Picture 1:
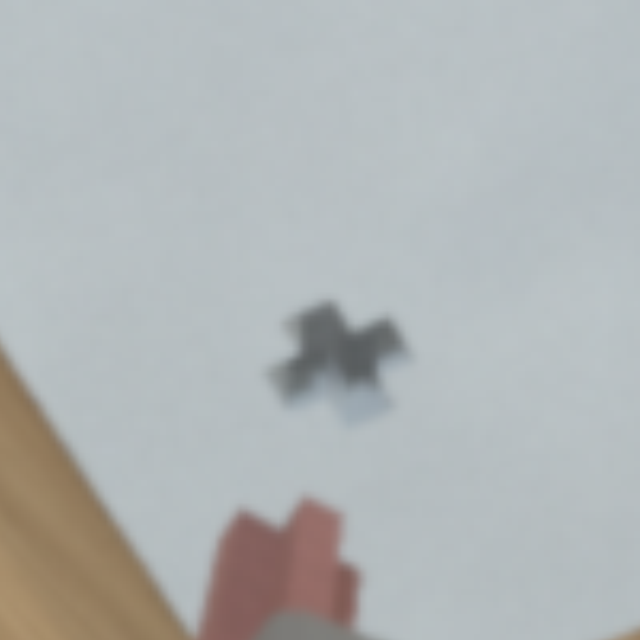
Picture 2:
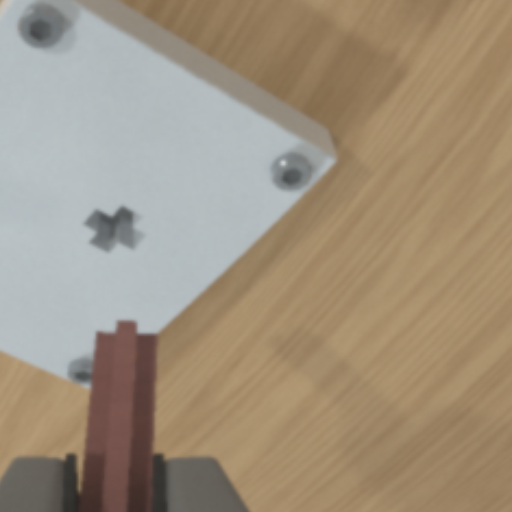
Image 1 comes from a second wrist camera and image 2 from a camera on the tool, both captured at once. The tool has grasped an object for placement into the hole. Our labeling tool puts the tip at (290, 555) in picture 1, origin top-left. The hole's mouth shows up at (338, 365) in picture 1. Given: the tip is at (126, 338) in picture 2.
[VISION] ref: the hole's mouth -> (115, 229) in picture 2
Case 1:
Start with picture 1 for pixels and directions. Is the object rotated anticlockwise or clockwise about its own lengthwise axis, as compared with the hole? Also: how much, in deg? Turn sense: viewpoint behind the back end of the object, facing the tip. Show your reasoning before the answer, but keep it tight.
Across its tip, its midline runs from (228, 524) to (350, 587)
Matched to the hole, that would run from (257, 500) to (321, 609)
So it's rolled about 34° anticlockwise
Answer: anticlockwise, 34 deg

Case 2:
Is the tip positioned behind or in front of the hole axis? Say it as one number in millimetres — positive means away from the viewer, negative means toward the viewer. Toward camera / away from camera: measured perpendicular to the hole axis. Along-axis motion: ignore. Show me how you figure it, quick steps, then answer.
Picture 1: tip at (290, 555), hole at (338, 365)
Picture 2: tip at (126, 338), hole at (115, 229)
Let g be the gap along the axis, d the offset away from picture 1's camera, and s the offset to the right in picture 1
s ≈ -2.7 mm
In picture 1 it looks 12.3 mm out along the axis: 0.51 g + 0.86 d + 0.01 s = 12.3
In picture 2 it looks 16.2 mm out along the axis: 0.67 g - 0.36 d - 0.65 s = 16.2
Solving: g = 22.2 mm, d = 1.2 mm
Answer: 1.2
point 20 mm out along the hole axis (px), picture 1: (334, 522)
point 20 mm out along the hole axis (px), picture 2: (110, 319)
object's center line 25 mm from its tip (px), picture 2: (116, 489)
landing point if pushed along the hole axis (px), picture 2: (129, 238)
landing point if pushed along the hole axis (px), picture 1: (300, 379)

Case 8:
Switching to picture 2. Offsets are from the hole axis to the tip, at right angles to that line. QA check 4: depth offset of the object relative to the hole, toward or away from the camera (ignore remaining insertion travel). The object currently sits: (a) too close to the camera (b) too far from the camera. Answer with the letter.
b

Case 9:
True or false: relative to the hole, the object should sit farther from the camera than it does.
False

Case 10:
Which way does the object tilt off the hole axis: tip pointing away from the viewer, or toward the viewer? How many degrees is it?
toward, 5 deg
